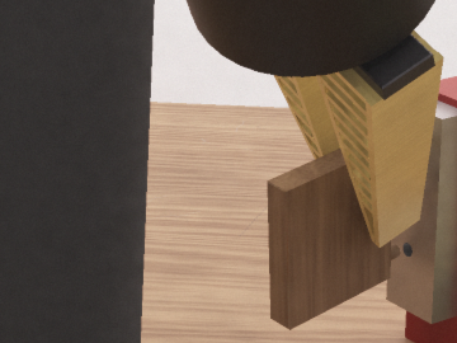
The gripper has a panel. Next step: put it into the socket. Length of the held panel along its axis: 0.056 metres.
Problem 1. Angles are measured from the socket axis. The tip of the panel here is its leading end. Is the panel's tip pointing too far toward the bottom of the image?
No
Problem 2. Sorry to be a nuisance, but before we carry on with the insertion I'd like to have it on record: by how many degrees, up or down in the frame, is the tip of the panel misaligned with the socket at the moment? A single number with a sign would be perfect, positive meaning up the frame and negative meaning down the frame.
+9°
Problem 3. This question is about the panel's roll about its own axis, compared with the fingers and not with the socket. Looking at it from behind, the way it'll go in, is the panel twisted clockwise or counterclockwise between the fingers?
counterclockwise
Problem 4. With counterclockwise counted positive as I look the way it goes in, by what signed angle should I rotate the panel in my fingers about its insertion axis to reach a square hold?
-17°
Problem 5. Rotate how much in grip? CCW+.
-17°
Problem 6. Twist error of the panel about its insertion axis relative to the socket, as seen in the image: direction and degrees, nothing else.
clockwise 5°
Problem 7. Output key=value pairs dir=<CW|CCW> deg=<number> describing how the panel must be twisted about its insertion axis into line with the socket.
dir=CCW deg=5
